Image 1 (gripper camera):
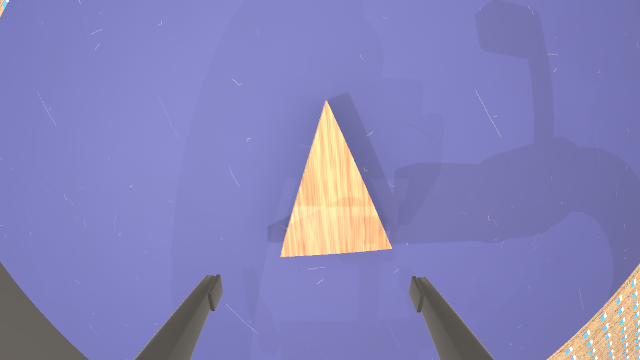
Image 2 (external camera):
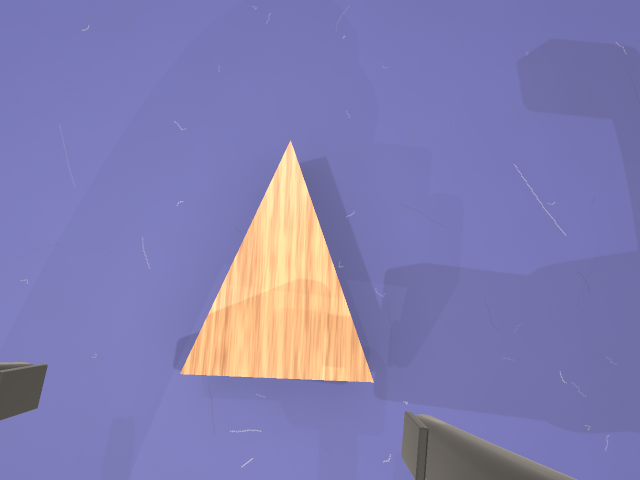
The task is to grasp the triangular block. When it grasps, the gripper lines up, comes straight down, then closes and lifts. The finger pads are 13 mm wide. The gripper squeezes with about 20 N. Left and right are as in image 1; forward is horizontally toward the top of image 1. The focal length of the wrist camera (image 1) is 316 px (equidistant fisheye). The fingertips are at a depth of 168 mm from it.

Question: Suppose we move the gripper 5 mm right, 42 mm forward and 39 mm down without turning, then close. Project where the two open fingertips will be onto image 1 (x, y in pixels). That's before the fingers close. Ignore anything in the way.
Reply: (239, 192) and (408, 194)

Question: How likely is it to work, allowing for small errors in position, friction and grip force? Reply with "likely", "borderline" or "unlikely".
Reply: likely

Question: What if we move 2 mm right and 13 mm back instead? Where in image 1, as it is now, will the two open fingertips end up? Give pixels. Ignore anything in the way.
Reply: (228, 302) and (410, 303)

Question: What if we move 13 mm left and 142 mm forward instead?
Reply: (180, 20) and (401, 16)

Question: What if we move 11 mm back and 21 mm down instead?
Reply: (232, 280) and (399, 282)
